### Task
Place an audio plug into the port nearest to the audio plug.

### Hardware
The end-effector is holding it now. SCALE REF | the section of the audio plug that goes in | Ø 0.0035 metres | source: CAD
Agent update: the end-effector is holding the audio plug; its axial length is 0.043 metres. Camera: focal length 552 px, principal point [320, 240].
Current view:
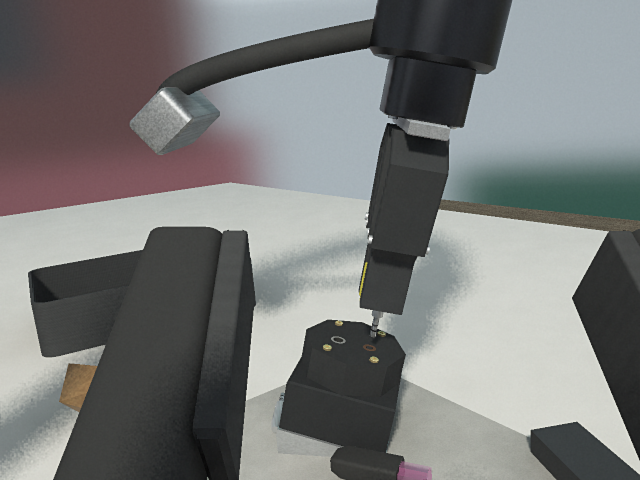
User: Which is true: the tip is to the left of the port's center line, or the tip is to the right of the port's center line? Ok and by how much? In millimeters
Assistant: 0 mm
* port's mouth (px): [369, 347]
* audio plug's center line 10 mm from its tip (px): [375, 321]
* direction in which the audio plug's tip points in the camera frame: [-0.16, 0.92, 0.35]
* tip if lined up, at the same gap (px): [372, 335]
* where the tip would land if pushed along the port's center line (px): [369, 349]
